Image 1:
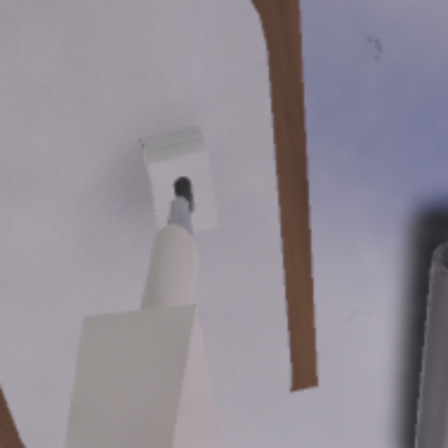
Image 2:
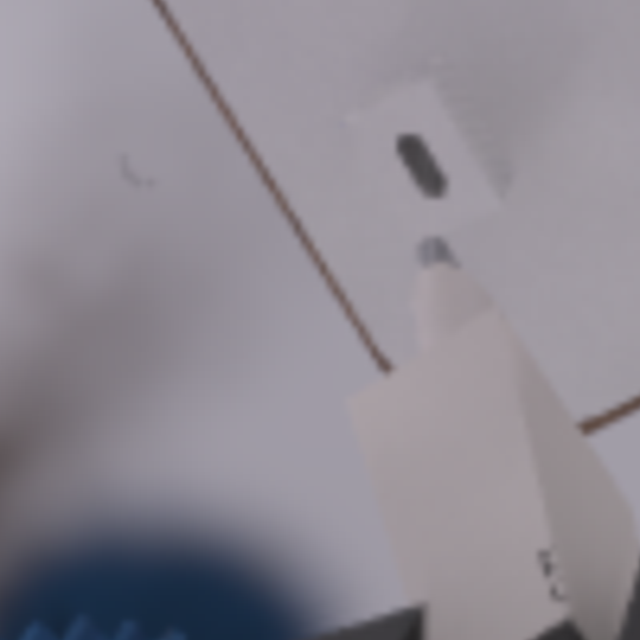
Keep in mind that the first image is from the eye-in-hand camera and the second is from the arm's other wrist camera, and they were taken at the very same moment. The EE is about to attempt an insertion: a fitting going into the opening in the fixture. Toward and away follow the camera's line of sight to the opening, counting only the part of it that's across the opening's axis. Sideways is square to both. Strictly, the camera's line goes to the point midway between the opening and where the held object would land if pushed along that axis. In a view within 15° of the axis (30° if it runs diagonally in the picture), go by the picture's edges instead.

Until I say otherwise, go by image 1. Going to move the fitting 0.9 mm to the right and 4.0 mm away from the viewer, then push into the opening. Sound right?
Not yet. Swing the fitting's tail end 13° to the right and 7° away from the viewer, pivoting on its tip. Then make that move, and slide it straight in.
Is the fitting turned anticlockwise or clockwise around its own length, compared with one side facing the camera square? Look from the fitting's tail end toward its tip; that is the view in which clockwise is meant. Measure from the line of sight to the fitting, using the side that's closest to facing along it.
anticlockwise
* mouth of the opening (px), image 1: (184, 196)
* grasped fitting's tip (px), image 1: (182, 217)
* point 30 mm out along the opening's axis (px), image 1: (238, 361)
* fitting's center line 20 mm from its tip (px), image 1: (163, 327)
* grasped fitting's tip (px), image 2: (445, 267)
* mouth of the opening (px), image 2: (422, 166)
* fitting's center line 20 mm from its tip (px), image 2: (477, 396)
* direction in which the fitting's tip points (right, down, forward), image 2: [-0.17, -0.16, 0.97]
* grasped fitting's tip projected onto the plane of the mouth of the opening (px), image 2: (469, 205)
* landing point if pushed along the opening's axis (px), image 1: (167, 169)
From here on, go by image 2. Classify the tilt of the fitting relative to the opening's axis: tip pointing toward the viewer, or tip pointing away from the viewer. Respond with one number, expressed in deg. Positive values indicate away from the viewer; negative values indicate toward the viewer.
8
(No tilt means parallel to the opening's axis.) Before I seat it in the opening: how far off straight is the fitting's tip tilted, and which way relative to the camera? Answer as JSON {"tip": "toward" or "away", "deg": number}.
{"tip": "away", "deg": 8}
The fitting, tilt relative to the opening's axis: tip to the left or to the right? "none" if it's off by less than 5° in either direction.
left
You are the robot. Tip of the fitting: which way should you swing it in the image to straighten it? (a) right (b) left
a
